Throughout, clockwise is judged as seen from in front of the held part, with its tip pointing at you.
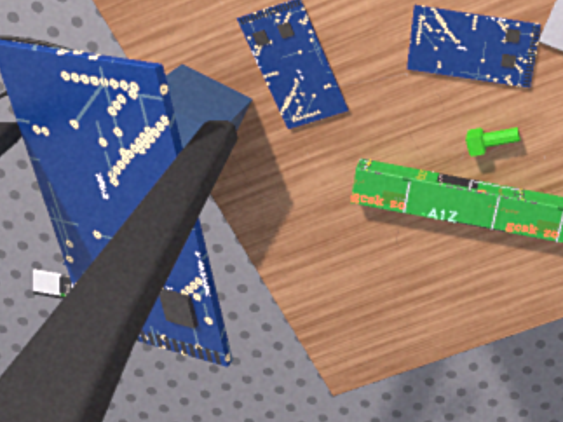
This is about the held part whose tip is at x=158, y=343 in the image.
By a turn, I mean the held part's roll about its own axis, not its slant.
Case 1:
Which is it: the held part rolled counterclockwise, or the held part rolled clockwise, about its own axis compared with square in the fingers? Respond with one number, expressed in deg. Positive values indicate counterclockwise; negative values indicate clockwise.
16
